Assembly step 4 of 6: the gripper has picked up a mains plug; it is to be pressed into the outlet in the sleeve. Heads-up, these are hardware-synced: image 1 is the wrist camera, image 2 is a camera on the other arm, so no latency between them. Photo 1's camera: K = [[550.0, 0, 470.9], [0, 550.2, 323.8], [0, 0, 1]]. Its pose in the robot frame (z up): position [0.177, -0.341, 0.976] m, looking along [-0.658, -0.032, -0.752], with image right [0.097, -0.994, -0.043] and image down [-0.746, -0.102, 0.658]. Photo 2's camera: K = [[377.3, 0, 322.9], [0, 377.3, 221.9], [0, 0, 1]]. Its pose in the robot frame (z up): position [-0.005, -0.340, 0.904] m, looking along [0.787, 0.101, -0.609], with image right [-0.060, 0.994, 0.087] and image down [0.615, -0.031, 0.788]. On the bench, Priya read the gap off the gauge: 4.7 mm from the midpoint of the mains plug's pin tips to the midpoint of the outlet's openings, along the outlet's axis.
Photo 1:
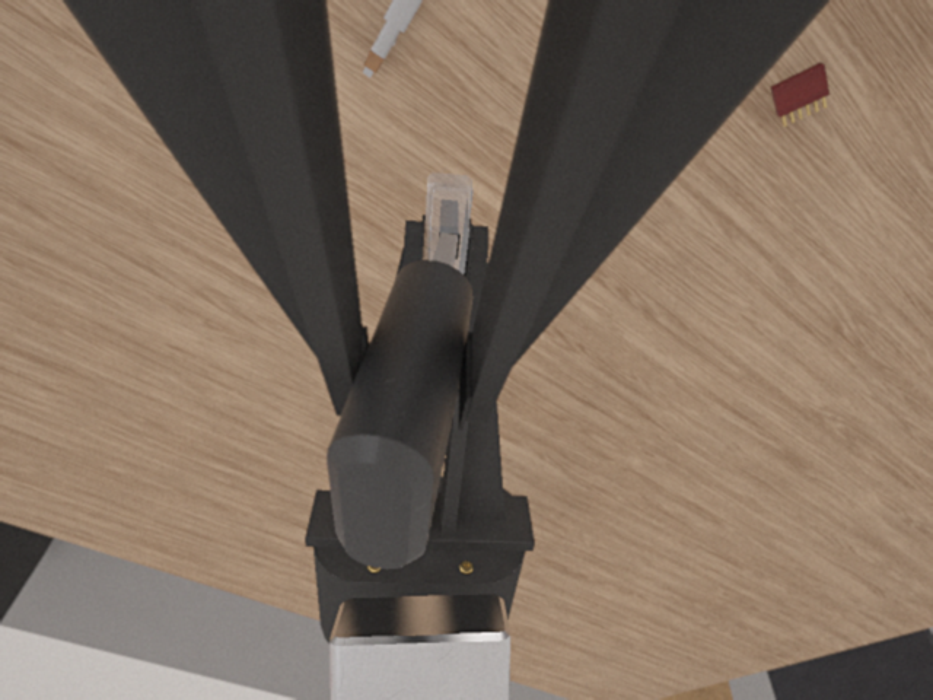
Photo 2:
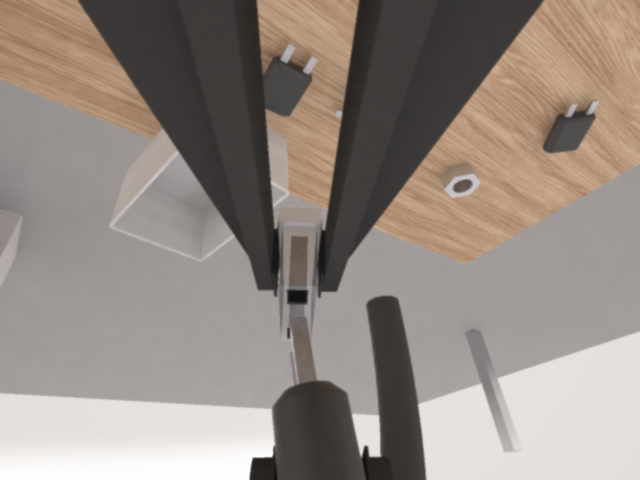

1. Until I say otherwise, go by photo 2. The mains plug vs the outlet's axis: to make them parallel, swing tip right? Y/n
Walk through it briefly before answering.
Tip at (296, 339)
20 mm back along its center line: (308, 420)
If it were straight, that would be at (294, 421)
The difference has a component of 14.5 px right
At about 4.24 px/mm, that's 14.5 / 4.24 = 3.4 mm
Its tail end leans asin(3.4 / 20) = 10° that way, so its tip points left
So: yes
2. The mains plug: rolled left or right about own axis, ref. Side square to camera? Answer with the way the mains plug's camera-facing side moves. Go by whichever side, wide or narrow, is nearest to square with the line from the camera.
right
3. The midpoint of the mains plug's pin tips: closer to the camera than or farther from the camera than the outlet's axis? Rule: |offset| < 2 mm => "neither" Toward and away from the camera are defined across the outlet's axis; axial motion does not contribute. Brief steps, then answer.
Photo 2: tip at (296, 339), outlet at (296, 316)
Photo 1: tip at (445, 280), outlet at (445, 281)
Let g be the gap along the axis, d the offset away from photo 2's camera, and s the offset to the right in photo 2
s ≈ 0.3 mm
In photo 2 it looks 5.9 mm out along the axis: 0.9 g + 0.43 d = 5.9
In photo 1 it looks -0.2 mm out along the axis: 0.62 g - 0.78 d - 0.05 s = -0.2
Solving: g = 4.7 mm, d = 3.9 mm
So: farther
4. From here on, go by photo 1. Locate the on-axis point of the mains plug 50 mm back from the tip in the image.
(396, 448)
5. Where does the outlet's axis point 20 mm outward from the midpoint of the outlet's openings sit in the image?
(444, 335)
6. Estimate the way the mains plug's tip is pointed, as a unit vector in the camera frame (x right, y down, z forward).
[0.14, -0.67, 0.73]
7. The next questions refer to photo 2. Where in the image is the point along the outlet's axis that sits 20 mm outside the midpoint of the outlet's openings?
(293, 396)
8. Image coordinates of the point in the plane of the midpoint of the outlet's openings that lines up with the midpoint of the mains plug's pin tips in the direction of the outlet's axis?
(297, 323)
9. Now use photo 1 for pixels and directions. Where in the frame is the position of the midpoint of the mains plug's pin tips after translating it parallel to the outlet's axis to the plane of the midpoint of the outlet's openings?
(445, 269)
